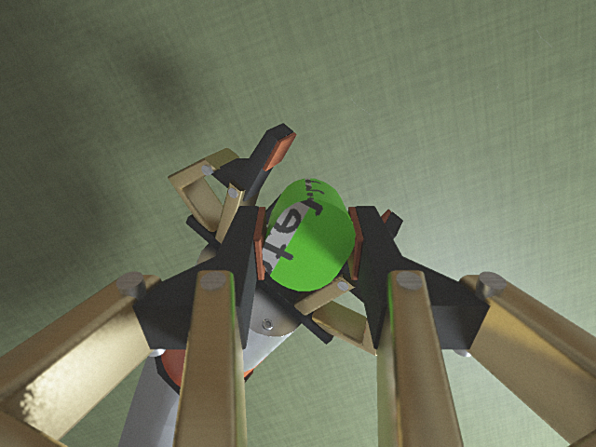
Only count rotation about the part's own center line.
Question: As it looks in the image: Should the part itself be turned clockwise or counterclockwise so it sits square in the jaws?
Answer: counterclockwise
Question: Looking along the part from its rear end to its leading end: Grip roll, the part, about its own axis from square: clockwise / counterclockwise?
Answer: clockwise
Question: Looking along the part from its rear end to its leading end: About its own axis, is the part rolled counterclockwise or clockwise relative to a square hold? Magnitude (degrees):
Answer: 28.5° clockwise
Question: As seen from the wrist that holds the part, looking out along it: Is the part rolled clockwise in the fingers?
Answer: yes
